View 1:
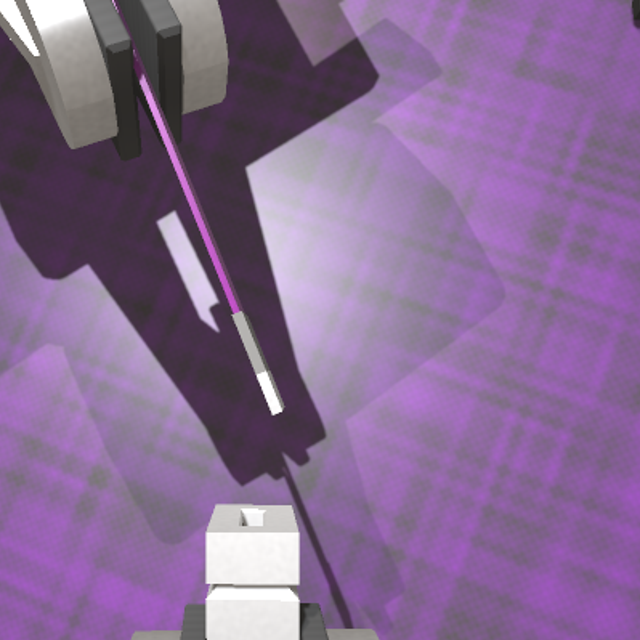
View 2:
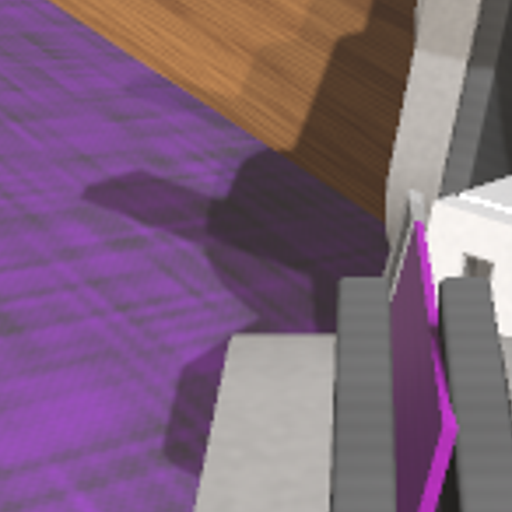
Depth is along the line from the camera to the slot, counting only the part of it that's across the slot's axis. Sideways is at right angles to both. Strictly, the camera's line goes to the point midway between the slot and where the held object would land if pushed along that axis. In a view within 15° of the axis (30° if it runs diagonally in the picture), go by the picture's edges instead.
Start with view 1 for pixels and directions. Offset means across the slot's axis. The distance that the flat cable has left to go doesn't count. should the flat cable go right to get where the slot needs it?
no
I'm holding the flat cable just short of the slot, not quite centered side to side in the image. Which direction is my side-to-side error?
Rightward.
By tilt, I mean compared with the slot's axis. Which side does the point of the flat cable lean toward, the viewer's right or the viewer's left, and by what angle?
The viewer's right, 22°
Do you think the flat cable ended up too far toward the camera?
Yes
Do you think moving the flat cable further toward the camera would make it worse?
Yes
